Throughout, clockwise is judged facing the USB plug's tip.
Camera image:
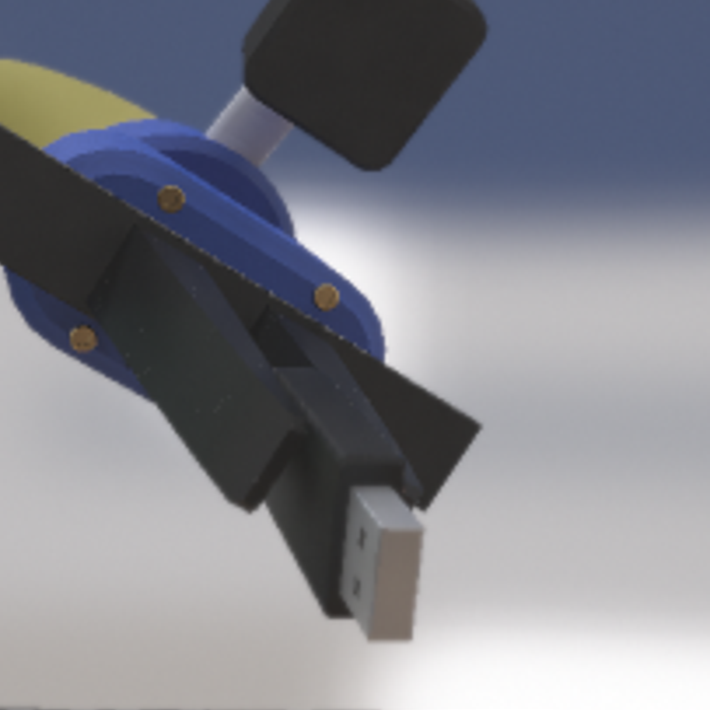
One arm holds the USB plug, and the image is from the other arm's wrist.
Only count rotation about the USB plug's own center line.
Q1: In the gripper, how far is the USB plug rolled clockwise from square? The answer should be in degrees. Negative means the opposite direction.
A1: -28

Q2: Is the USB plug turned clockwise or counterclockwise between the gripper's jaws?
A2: Counterclockwise
